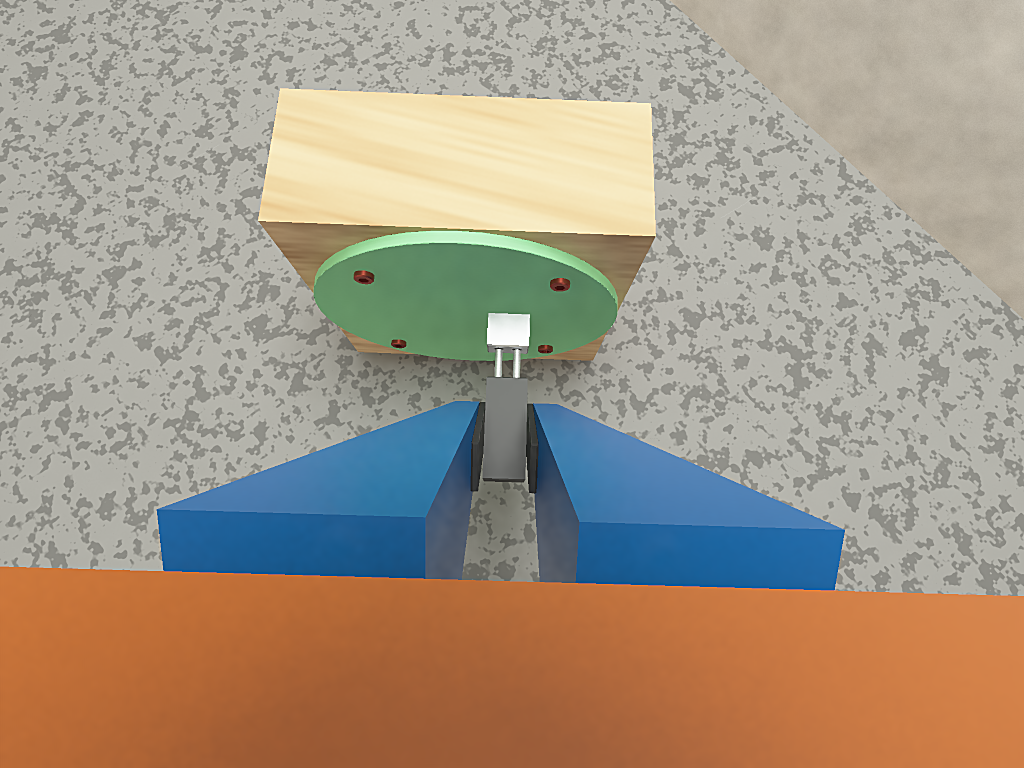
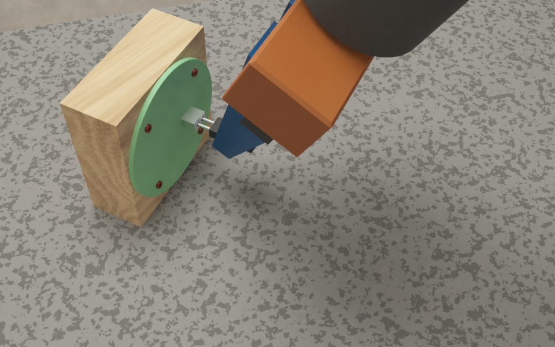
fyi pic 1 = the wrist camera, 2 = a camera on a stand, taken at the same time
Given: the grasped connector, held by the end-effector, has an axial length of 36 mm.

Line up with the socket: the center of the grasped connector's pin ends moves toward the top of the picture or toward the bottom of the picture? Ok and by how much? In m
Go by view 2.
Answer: 0.0001 m down

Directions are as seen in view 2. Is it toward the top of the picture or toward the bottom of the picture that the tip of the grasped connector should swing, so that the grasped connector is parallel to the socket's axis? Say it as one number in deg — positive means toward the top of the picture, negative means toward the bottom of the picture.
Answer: 0

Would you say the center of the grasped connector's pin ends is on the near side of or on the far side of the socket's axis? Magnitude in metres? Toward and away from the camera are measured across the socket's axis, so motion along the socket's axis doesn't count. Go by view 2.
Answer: 0.0000 m

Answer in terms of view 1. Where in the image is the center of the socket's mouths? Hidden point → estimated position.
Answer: (507, 349)

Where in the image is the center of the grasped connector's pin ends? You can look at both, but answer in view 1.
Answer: (508, 350)

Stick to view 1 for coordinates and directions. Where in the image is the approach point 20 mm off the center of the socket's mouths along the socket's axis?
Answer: (505, 419)

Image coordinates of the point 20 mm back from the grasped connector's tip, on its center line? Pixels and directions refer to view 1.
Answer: (505, 420)

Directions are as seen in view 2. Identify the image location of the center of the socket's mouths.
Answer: (200, 121)

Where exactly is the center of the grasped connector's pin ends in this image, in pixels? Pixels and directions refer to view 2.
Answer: (200, 121)

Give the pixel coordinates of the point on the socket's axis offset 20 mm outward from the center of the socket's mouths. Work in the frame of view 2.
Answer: (230, 133)

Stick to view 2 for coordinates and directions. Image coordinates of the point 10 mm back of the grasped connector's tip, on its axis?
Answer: (215, 127)

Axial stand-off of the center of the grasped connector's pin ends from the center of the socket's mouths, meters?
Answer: 0.0002 m

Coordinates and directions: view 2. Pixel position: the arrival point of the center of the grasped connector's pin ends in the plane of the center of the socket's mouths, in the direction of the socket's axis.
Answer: (200, 121)

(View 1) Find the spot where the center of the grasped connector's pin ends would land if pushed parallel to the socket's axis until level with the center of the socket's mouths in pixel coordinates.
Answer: (508, 349)
